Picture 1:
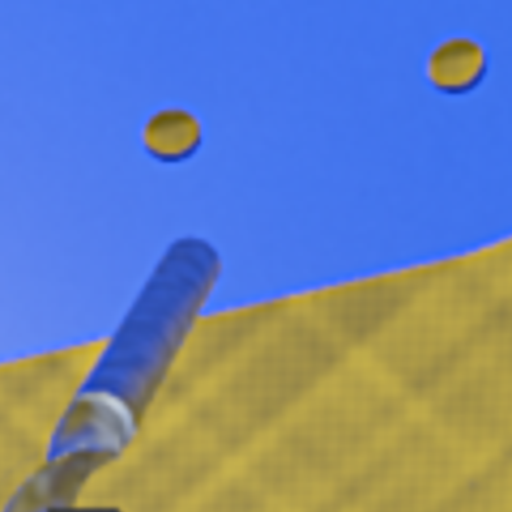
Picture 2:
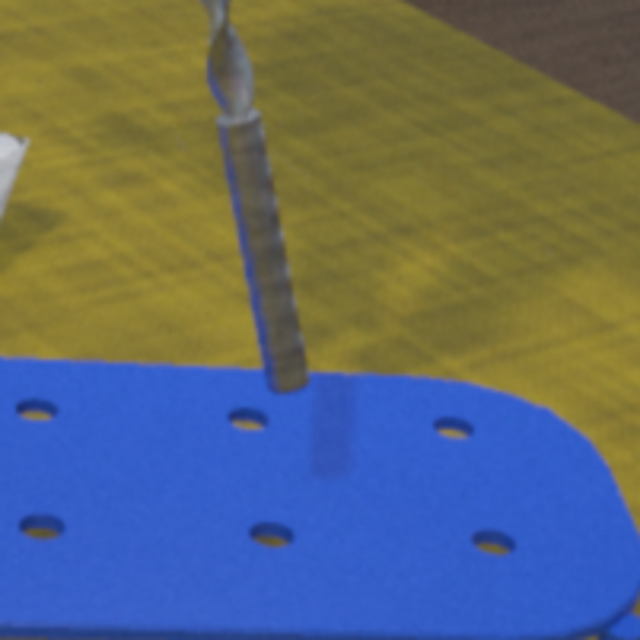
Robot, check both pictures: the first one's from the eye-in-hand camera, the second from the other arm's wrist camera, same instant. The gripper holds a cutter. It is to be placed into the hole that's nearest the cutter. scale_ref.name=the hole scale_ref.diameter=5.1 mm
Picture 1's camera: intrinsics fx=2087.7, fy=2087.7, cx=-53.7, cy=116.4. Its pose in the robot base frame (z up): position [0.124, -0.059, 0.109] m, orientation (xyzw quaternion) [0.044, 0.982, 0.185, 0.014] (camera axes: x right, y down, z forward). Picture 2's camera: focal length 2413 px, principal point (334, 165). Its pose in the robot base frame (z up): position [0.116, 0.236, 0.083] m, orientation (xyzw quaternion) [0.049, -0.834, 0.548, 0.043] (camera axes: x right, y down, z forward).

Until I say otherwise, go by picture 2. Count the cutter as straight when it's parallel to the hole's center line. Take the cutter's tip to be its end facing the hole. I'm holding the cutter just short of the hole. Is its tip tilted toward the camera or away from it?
Toward the camera.

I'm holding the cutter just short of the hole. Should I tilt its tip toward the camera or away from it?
Away from the camera.

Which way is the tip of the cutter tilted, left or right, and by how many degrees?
Right, 17 degrees

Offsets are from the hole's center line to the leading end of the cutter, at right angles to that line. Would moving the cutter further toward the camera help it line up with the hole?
No

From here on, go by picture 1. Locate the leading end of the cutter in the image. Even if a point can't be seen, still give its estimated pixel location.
(193, 263)

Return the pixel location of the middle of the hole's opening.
(172, 135)

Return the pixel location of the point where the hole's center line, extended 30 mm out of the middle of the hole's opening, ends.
(209, 287)

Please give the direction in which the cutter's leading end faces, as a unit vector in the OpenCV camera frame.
[0.31, -0.29, 0.91]

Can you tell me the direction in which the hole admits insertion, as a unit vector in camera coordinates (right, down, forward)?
[0.01, -0.36, 0.93]

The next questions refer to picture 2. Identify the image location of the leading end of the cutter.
(289, 387)

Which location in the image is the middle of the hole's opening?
(271, 534)

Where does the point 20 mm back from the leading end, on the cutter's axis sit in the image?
(255, 209)

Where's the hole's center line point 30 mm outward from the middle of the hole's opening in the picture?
(305, 290)

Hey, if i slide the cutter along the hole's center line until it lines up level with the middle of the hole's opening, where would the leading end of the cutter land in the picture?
(267, 548)

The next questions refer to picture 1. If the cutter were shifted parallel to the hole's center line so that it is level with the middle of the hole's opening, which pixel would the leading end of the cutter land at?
(170, 165)

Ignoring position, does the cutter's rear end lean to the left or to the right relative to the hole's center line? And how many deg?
Left, 16°

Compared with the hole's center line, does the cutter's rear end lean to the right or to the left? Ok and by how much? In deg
Left, 16°
